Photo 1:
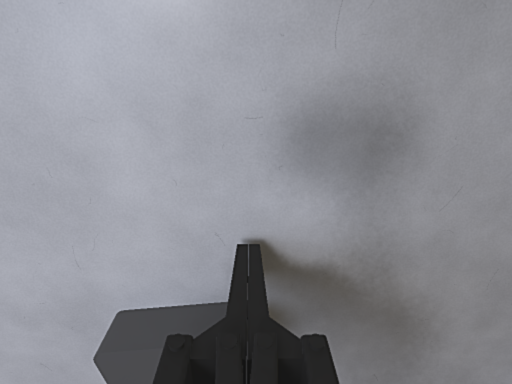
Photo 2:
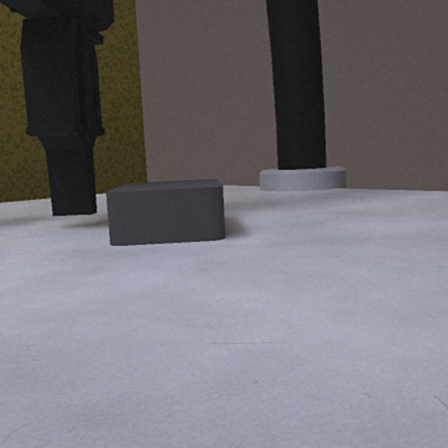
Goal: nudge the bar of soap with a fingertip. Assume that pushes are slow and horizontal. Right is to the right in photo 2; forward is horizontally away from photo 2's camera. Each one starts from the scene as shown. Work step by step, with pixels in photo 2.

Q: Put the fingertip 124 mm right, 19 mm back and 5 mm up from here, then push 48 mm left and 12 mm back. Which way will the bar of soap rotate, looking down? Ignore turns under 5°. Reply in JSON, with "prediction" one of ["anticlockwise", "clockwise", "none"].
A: Center of mass: [170, 207]
Path: [285, 199] to [199, 205]
Looking along the push, its line passes 2 mm right of the center of mass.
That leaves almost no lever to turn it.
Answer: {"prediction": "none"}

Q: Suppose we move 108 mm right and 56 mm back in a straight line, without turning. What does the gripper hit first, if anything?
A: Path of the gripper's tip: [75, 214] to [263, 216]
Height above the table: 8 mm to 8 mm
After 24 mm, a finger hits the bar of soap at [126, 184].
Answer: The bar of soap
